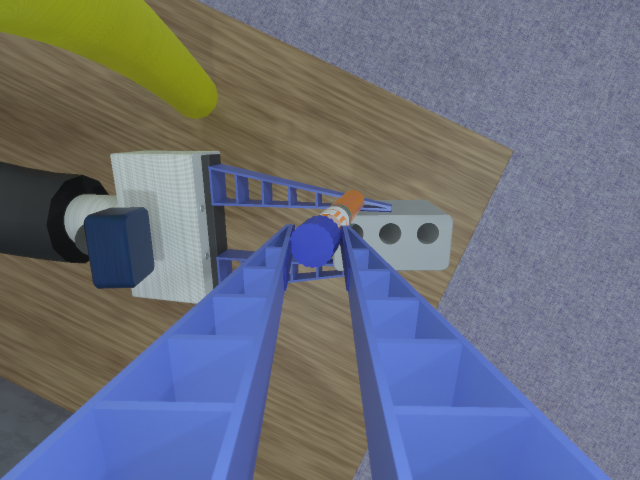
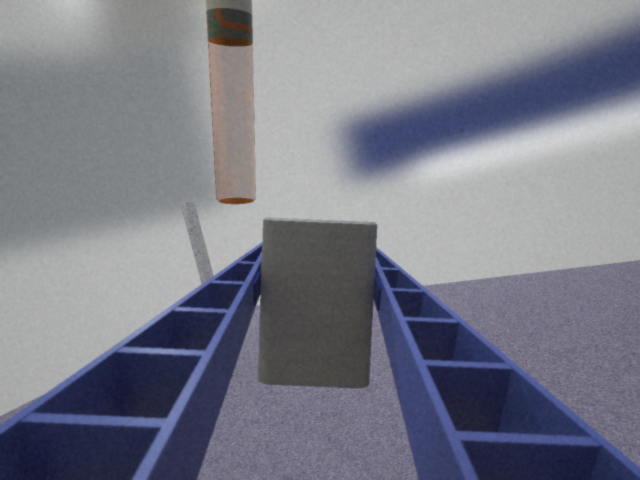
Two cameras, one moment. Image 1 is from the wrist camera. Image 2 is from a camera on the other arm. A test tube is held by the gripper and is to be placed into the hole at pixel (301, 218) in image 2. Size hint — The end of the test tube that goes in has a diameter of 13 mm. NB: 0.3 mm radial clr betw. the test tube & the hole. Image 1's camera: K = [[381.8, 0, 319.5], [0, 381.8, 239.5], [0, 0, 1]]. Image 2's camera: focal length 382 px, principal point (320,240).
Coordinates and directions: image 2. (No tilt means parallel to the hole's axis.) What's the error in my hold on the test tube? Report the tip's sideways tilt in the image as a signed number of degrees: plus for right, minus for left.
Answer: 3°
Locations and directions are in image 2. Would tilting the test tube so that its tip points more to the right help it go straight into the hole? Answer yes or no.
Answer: no
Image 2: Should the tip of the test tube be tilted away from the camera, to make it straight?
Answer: No
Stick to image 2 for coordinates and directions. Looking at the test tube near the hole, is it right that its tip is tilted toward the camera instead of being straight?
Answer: No
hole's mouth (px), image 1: (352,234)
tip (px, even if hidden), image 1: (353,200)
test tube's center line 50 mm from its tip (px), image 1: (336,218)
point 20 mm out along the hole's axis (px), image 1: (355,243)
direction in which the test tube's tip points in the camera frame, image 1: [0.23, -0.26, 0.94]
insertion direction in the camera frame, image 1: [0.00, -0.28, 0.96]
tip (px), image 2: (236,200)
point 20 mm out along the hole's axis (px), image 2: (303,157)
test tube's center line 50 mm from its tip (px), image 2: (230,32)
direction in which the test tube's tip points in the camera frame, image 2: [-0.03, 0.96, 0.29]
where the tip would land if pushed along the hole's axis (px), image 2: (235,216)
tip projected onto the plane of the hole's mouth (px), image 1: (352,199)
